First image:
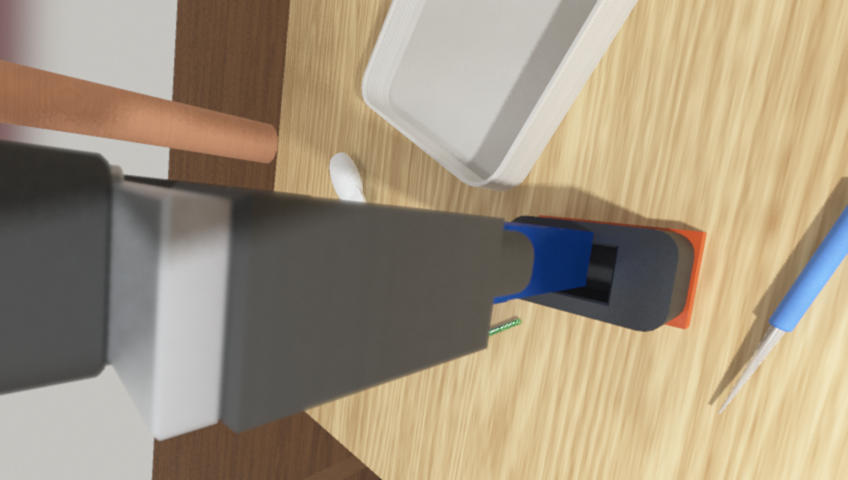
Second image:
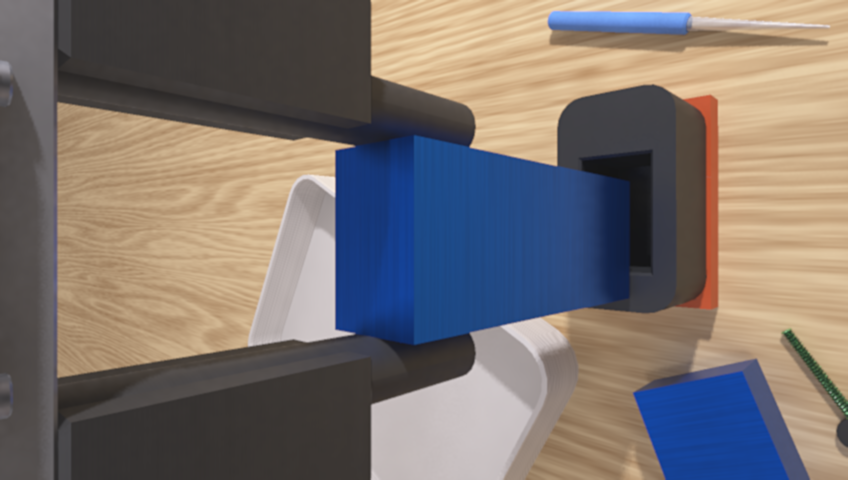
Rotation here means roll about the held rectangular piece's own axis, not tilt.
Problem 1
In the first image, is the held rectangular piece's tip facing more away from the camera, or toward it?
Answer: Away

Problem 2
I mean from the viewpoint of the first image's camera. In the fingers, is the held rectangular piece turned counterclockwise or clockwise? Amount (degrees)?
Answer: 0°
